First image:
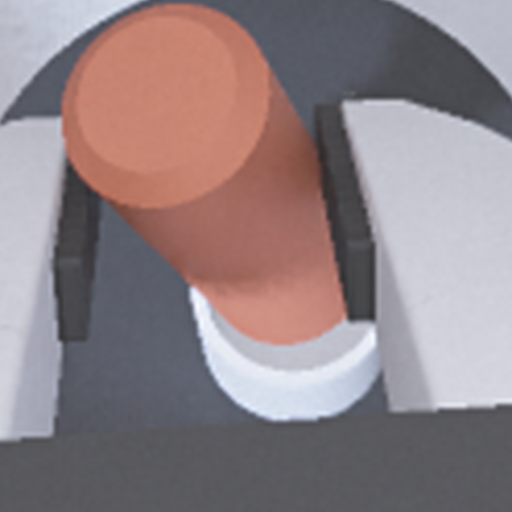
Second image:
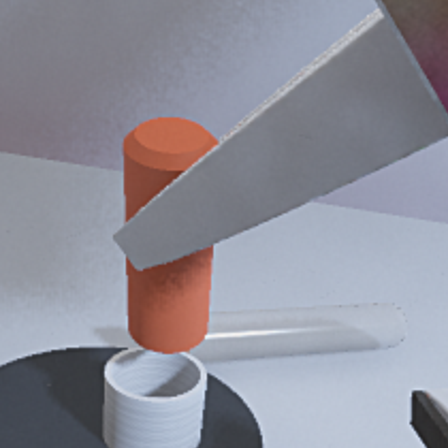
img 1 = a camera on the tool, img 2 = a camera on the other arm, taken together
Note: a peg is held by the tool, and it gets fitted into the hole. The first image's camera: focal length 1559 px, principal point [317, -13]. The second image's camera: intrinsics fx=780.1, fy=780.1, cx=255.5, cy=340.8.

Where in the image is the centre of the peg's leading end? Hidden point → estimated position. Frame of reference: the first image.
[292, 267]

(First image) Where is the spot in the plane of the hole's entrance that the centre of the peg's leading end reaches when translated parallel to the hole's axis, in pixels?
[294, 299]

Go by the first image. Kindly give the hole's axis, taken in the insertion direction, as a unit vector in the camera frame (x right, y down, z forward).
[0.00, 0.48, 0.88]

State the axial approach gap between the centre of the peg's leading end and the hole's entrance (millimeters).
10.2 mm

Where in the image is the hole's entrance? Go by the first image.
[293, 281]

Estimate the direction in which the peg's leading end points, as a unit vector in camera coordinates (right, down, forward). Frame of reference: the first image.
[0.21, 0.44, 0.87]

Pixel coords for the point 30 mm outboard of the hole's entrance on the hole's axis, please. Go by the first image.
[288, 175]

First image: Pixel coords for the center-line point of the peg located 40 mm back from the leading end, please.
[176, 118]

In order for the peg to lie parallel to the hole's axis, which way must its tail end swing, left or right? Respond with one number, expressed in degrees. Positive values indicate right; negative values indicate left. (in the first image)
+12

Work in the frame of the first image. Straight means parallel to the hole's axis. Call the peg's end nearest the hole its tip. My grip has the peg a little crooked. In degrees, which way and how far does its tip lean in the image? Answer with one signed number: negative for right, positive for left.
-12°

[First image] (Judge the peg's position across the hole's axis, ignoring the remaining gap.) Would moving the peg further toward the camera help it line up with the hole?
No

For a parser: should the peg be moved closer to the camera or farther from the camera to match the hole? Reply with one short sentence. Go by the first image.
It should be moved farther from the camera.

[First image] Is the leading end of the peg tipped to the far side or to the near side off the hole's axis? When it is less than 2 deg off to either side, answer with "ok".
ok

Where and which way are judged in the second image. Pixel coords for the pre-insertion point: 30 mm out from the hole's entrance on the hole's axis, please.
[165, 243]

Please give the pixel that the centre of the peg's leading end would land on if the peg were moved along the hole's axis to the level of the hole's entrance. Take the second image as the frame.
[164, 374]

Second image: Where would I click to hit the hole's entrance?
[156, 372]

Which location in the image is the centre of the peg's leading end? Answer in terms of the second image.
[168, 333]

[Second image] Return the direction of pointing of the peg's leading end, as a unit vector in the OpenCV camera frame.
[-0.09, 0.73, 0.68]

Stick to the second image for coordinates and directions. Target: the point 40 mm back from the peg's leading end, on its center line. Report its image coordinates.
[171, 161]
